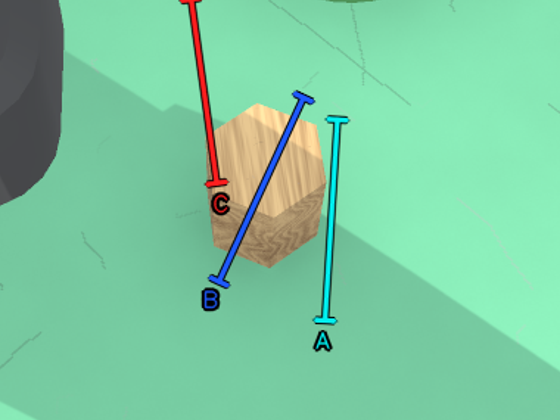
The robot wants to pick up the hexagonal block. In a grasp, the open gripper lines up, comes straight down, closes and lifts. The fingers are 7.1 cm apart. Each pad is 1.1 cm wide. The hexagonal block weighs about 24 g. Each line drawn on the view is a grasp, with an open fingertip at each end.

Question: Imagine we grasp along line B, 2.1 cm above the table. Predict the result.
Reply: It's held firmly, and lifts cleanly.
